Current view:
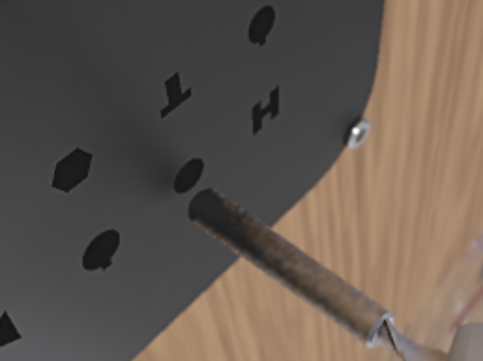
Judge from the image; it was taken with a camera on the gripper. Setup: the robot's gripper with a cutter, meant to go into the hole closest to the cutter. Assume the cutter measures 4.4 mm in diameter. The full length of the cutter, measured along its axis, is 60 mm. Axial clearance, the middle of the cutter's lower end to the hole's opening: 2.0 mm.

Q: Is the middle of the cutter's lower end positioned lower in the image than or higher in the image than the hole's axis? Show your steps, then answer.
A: Leading end at [200, 203], hole at [189, 175]
Gap along the axis ≈ 2.0 mm
Pushed straight in, it lands at [186, 194]
Its miss has a component of 16.4 px toward the bottom of the picture
Scale that way ≈ 8.92 px/mm
Offset = 16.4 / 8.92 = 1.8 mm
=> Lower

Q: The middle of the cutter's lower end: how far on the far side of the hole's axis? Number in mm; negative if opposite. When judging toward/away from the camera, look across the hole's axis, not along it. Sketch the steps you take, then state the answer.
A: Leading end at [200, 203], hole at [189, 175]
Gap along the axis ≈ 2.0 mm
Pushed straight in, it lands at [186, 194]
Its miss has a component of 8.6 px further from the camera
Scale that way ≈ 4.48 px/mm
Offset = 8.6 / 4.48 = 1.9 mm
=> 1.9

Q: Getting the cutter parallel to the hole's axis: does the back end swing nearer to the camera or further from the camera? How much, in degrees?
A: Further, 9°
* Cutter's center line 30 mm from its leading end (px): [405, 347]
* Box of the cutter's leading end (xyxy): [188, 189, 212, 217]
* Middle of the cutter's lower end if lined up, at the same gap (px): [203, 185]
